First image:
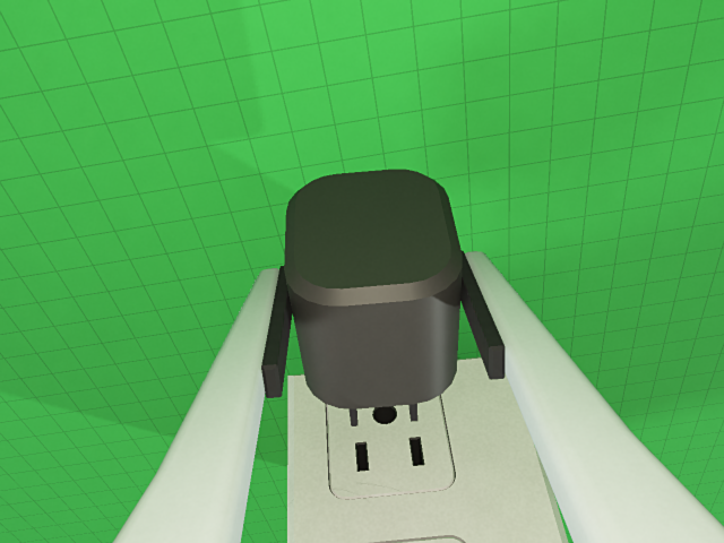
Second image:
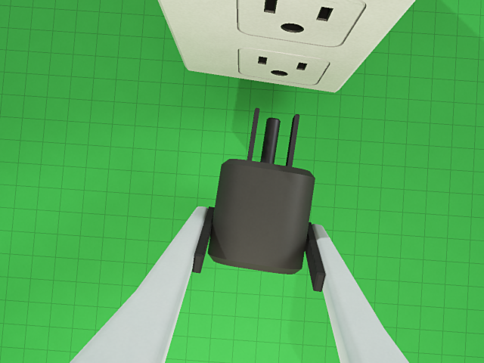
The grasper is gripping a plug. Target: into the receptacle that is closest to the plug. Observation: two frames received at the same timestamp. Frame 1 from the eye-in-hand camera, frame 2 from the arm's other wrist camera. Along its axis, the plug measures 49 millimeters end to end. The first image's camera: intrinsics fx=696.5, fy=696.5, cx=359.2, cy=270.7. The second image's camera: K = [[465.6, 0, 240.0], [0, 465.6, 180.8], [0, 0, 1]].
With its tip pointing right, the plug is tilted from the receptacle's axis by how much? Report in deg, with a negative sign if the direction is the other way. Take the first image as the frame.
0.0
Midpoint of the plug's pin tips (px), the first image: (381, 393)
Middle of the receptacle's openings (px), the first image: (387, 434)
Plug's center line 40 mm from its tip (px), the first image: (372, 261)
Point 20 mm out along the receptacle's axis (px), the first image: (383, 383)
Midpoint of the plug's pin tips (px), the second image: (275, 115)
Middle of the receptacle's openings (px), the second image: (280, 68)
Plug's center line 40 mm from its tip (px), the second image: (257, 235)
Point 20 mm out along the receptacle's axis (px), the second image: (271, 127)
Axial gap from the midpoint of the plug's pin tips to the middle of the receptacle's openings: 1.59 cm
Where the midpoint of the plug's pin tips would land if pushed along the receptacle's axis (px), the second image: (282, 68)
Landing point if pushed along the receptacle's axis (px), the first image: (384, 432)
